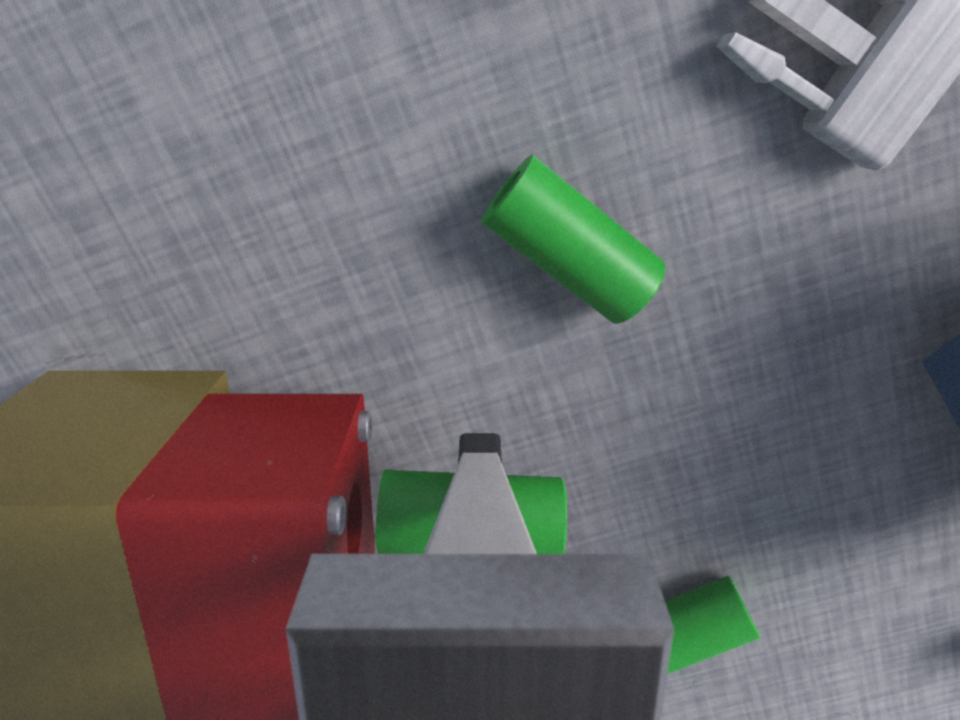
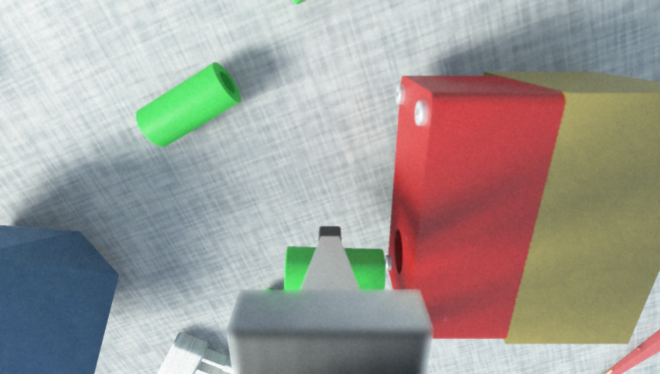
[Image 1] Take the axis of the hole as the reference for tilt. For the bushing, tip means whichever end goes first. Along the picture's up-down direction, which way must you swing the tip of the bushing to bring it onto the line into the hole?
Downward
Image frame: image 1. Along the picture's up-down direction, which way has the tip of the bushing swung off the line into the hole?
Upward
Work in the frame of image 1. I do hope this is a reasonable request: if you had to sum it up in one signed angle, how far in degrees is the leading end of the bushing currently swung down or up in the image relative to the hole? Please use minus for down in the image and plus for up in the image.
+2°
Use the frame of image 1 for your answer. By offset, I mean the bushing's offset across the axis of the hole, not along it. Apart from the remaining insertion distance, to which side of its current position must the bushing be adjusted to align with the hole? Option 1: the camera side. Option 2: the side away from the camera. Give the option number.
2
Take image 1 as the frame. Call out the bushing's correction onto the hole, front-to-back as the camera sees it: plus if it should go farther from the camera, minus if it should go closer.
+6.2 mm
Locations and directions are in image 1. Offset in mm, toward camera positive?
6.2 mm
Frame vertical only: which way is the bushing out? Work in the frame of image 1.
Toward the top
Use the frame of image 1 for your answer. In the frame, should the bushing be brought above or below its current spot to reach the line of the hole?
Below
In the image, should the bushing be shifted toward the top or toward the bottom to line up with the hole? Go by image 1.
Toward the bottom
